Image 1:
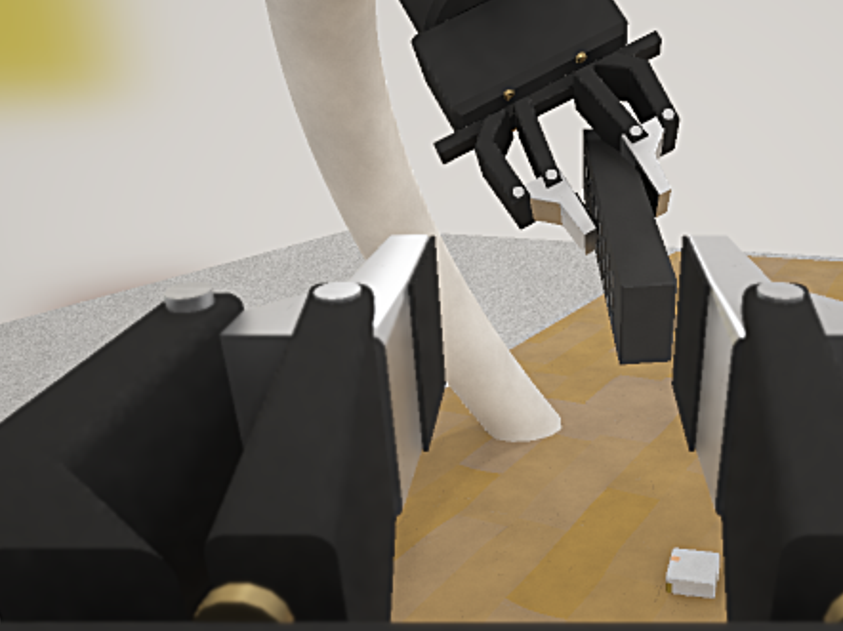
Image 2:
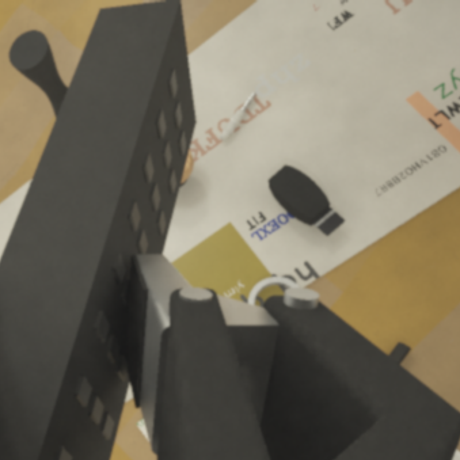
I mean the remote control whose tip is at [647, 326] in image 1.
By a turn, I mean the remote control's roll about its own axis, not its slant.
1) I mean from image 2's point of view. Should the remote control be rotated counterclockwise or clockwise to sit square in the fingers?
clockwise
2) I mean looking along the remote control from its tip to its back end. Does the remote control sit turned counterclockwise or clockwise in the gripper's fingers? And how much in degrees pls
18 degrees clockwise
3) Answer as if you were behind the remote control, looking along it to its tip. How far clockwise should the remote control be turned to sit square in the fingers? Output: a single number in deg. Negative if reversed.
18
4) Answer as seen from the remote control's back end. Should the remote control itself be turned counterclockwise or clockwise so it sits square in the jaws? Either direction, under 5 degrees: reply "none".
clockwise
